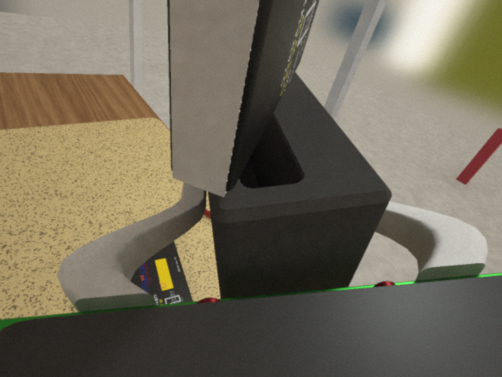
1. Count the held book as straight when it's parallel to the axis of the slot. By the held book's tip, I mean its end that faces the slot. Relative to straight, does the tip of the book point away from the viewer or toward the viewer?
away
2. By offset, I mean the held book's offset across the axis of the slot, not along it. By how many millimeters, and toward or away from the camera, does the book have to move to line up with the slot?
10.4 mm away from the camera.
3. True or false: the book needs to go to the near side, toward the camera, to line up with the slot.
False
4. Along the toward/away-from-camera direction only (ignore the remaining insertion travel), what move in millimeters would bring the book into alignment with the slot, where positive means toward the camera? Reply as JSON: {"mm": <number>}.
{"mm": -10.4}
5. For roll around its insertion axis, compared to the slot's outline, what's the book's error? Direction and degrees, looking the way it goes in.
Clockwise 28°
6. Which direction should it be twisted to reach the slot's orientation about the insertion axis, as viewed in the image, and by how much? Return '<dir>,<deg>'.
counterclockwise,28
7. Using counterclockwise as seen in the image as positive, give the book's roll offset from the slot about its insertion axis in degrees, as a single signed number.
-28
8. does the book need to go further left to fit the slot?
yes
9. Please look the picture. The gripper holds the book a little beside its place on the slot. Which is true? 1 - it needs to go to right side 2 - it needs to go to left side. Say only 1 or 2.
2
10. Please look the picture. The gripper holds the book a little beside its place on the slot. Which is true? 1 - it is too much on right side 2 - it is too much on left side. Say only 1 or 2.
1
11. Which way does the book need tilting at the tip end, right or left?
Right
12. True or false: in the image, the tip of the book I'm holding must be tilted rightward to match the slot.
True
